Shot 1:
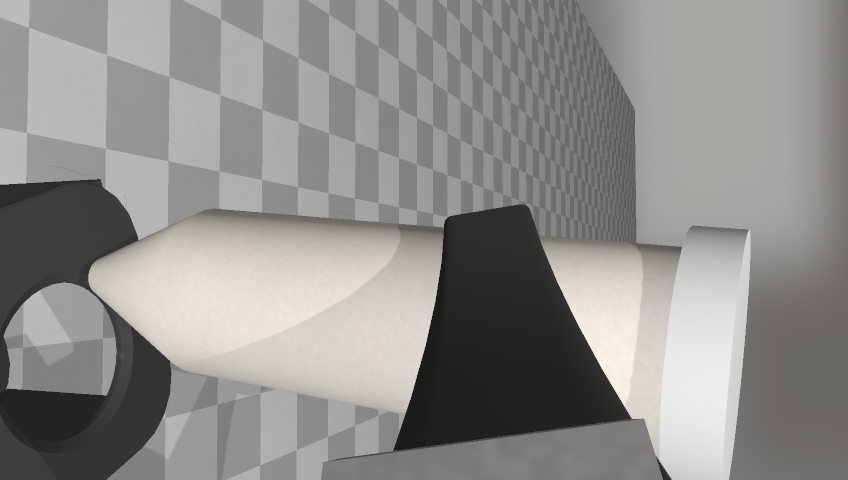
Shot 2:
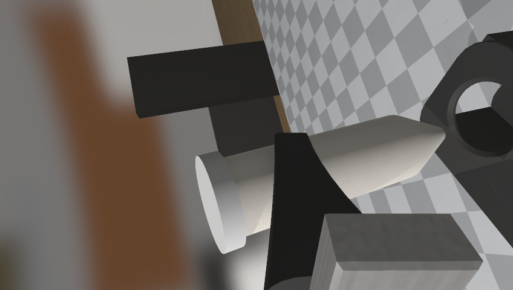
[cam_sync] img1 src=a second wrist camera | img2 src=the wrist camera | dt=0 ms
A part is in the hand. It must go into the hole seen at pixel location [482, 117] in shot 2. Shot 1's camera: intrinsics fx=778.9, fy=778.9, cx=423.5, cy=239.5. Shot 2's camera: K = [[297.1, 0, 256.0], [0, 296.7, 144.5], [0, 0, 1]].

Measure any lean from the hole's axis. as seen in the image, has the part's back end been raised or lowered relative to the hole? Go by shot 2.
it's been lowered.
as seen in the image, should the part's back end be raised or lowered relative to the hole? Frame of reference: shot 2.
it should be raised.
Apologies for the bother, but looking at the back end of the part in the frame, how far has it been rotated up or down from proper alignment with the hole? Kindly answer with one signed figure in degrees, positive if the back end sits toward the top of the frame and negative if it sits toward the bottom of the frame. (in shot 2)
-3°
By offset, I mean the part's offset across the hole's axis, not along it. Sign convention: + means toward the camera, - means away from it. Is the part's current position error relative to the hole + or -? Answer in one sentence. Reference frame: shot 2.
The error is -.
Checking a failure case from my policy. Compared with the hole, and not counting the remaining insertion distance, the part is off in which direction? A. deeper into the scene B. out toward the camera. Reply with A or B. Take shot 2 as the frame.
A
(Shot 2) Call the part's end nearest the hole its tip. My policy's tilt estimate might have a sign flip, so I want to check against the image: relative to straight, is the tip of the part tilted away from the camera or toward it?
The tip is tilted away from the camera.
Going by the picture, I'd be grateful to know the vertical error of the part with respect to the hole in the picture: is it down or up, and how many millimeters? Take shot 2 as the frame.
Down, 3 mm
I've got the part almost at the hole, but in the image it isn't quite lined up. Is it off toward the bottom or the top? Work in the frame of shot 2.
bottom
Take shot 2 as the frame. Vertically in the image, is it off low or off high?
Low
